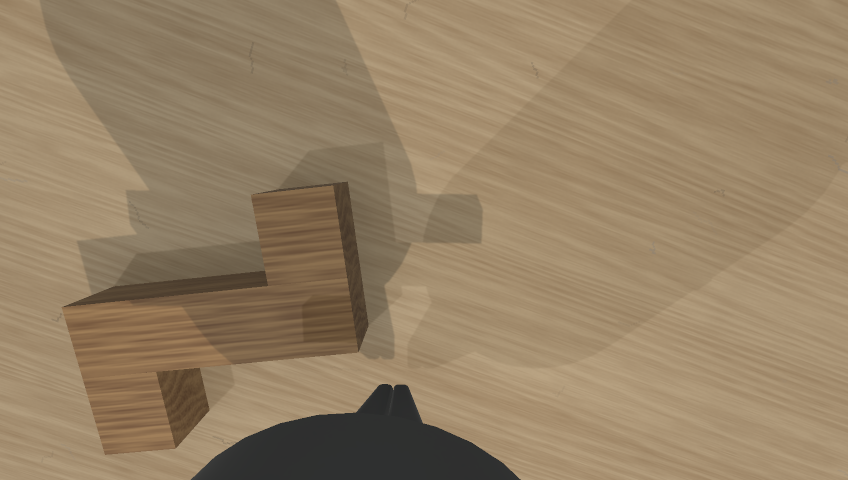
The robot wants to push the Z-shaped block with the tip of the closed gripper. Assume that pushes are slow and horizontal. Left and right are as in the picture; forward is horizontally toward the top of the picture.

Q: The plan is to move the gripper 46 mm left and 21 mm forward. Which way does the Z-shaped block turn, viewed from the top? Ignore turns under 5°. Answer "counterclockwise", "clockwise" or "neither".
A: counterclockwise
